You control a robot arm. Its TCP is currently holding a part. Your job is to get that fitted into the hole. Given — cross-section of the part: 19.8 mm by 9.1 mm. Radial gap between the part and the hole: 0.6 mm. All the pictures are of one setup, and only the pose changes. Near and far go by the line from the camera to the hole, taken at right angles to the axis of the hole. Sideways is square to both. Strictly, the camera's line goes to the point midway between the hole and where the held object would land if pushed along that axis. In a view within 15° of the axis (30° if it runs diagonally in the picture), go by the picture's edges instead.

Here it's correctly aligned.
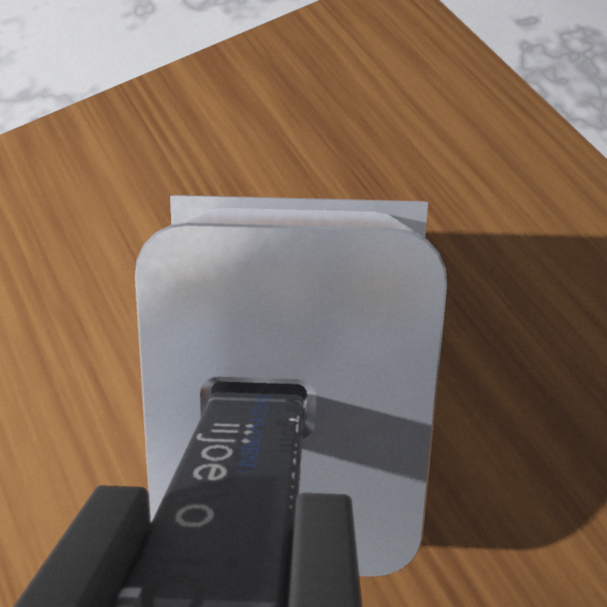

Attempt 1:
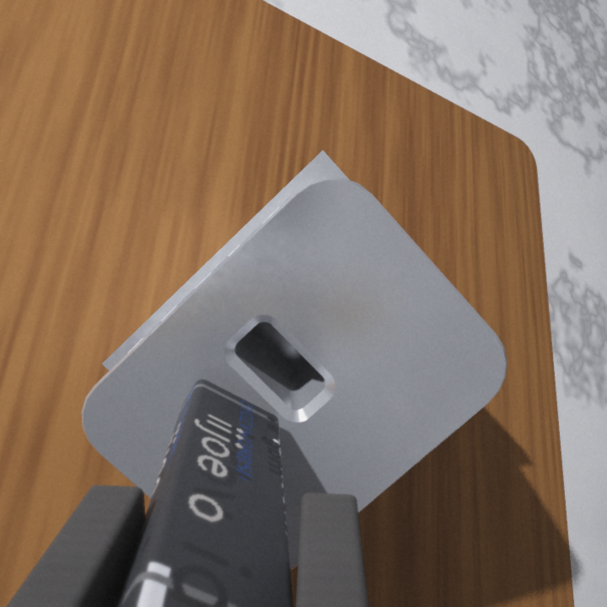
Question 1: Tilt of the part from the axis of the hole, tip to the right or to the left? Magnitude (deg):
3° left
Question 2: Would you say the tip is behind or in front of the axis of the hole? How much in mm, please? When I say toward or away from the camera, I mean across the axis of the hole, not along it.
10.2 mm behind
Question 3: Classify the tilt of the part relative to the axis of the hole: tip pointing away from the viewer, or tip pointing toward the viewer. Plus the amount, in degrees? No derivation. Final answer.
2° toward
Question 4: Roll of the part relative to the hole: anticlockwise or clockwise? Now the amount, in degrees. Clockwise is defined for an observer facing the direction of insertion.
16° anticlockwise
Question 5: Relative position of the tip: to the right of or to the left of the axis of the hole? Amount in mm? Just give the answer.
9.2 mm left
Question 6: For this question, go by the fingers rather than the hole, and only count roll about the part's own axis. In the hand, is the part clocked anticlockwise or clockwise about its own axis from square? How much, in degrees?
30° clockwise
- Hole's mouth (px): (280, 369)
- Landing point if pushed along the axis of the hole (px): (232, 407)
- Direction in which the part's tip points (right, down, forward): [-0.08, -0.24, 0.97]

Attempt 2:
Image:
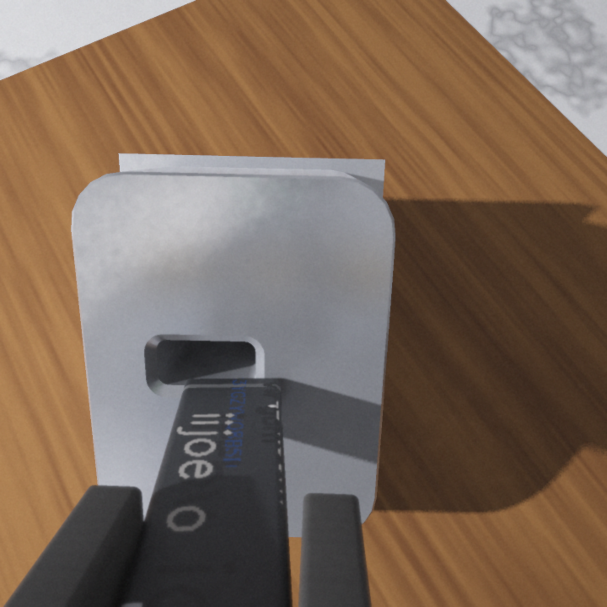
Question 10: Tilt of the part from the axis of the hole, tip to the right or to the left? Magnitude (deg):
5° left
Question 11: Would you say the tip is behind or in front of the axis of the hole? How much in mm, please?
3.7 mm behind
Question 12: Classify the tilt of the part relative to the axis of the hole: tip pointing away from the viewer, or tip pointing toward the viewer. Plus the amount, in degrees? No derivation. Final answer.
2° toward
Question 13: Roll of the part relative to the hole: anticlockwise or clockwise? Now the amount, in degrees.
0°
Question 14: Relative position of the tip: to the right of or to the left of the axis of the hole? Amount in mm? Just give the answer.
7.8 mm right
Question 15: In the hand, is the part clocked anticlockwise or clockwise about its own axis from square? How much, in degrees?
0°
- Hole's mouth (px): (204, 367)
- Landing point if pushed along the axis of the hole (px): (234, 394)
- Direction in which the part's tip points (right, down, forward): [-0.07, -0.34, 0.94]

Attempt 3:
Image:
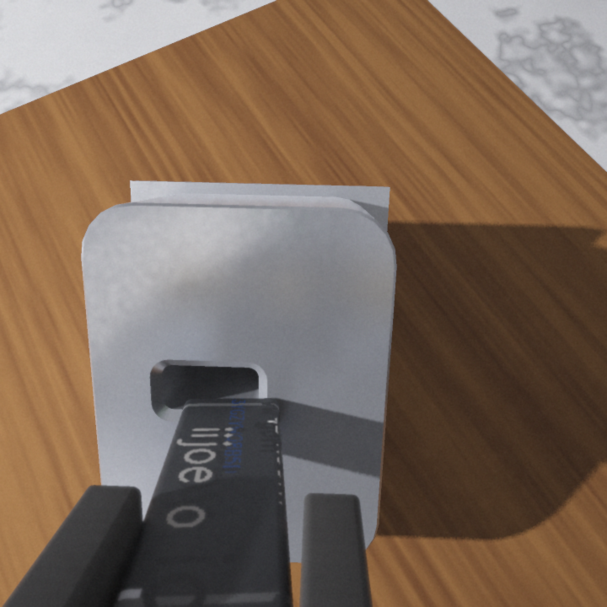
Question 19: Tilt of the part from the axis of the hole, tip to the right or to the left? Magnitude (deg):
5° left
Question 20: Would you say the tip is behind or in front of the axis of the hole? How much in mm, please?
2.8 mm behind
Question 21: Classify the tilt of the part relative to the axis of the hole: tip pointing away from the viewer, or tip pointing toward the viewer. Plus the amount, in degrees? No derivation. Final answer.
4° away
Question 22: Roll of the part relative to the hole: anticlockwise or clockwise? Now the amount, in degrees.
0°
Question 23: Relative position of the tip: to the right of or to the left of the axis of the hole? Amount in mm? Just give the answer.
6.7 mm right
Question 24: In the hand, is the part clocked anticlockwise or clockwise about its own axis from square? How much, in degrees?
0°
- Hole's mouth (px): (208, 392)
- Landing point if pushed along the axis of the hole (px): (233, 414)
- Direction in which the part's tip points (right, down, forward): [-0.08, -0.23, 0.97]
